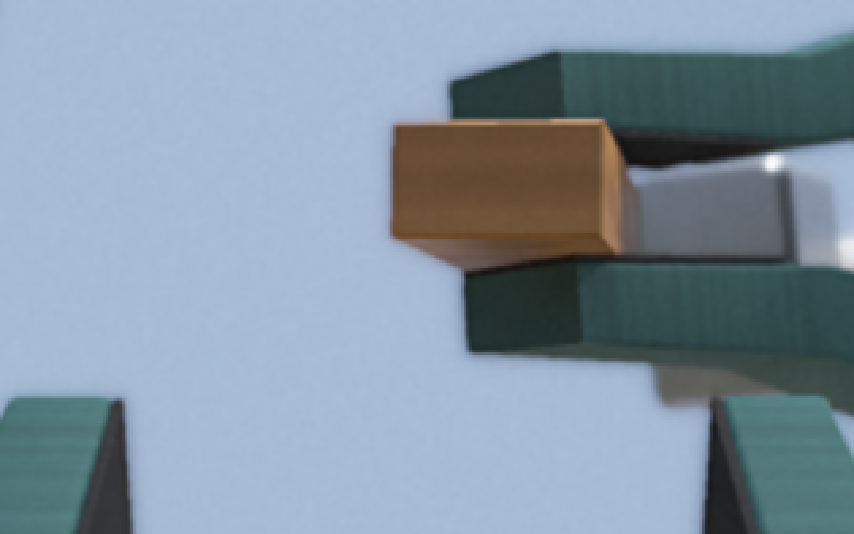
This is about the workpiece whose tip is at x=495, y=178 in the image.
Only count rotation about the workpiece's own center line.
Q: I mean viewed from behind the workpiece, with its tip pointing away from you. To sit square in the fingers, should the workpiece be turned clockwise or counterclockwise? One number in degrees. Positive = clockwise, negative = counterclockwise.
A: 5
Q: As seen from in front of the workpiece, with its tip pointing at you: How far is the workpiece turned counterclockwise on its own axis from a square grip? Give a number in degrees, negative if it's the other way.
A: -5
